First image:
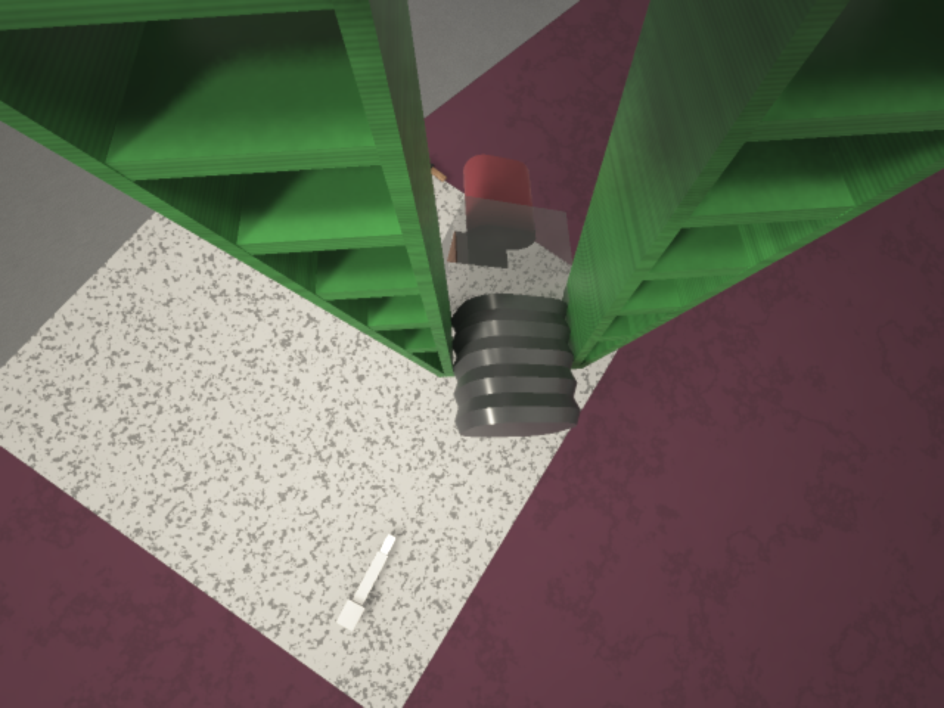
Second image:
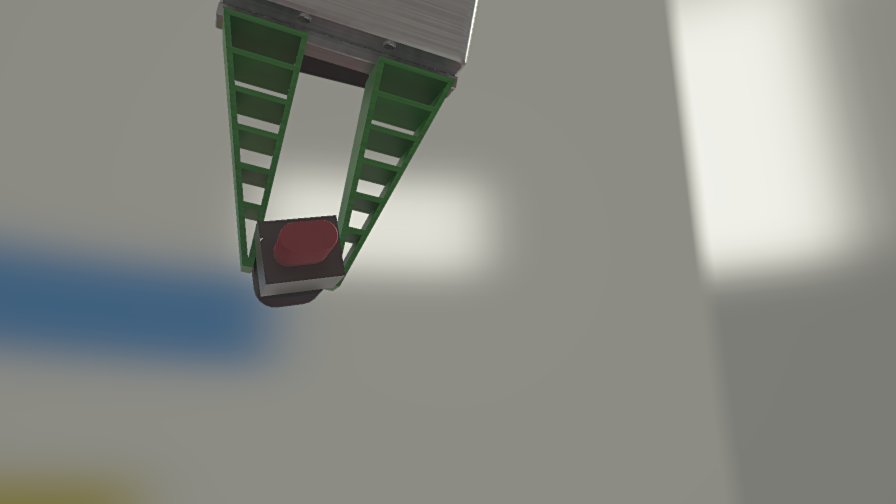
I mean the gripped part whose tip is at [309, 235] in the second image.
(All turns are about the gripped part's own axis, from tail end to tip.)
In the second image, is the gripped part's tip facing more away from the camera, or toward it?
toward
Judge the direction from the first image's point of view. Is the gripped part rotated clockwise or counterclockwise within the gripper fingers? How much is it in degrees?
clockwise, 19.3°
